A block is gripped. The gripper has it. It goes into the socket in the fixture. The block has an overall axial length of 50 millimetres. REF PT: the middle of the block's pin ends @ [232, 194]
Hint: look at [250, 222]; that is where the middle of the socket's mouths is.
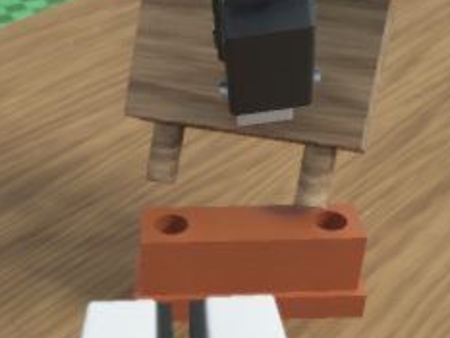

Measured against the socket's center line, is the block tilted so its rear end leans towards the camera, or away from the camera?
away
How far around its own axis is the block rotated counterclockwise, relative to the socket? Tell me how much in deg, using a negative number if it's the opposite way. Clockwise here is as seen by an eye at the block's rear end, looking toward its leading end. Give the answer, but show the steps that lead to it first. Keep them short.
Across its leading end, its midline runs from [146, 179] to [324, 210]
Matched to the socket, that would run from [141, 179] to [322, 209]
So it's rolled about 23° clockwise
Final answer: -23
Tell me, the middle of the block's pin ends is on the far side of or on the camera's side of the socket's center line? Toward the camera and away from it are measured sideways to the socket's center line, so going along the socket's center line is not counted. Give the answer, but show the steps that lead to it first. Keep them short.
Leading end at [232, 194], socket at [250, 222]
Gap along the axis ≈ 2.4 mm
Pushed straight in, it lands at [232, 202]
Its miss has a component of 18.7 px away from the camera
Scale that way ≈ 2.19 px/mm
Offset = 18.7 / 2.19 = 8.5 mm
Final answer: far side
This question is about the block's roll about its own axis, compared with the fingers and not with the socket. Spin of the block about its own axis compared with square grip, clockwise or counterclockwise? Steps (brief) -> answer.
Across its leading end, its midline runs from [146, 179] to [324, 210]
Square in the fingers, that would run from [145, 180] to [314, 207]
So it's rolled about 36° clockwise
Final answer: clockwise
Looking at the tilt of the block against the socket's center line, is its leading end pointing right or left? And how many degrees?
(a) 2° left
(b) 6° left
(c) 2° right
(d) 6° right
b
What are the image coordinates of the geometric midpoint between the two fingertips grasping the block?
[252, 43]
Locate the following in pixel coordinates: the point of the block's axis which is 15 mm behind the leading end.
[243, 135]
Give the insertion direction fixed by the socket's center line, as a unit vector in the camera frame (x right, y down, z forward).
[0.02, 0.77, 0.64]
